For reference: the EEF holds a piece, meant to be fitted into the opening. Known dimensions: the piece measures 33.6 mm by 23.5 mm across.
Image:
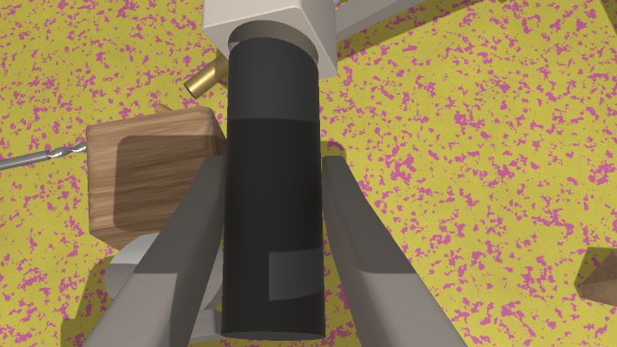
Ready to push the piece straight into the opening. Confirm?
Yes. It's lined up and straight, so push it straight in.

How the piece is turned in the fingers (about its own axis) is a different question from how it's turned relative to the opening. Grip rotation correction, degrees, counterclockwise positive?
-21°

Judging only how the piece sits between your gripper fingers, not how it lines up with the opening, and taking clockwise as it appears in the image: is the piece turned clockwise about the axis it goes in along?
No

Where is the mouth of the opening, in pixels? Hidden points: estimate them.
[274, 54]

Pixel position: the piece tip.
[274, 69]

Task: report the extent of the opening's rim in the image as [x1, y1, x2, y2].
[228, 20, 318, 82]

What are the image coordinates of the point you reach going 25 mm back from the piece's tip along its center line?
[274, 153]

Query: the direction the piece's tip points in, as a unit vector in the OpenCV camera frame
[0.00, -0.95, 0.31]

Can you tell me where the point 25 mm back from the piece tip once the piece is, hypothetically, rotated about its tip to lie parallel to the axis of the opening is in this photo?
[274, 153]

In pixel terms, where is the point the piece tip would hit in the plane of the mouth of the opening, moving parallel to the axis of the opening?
[274, 54]
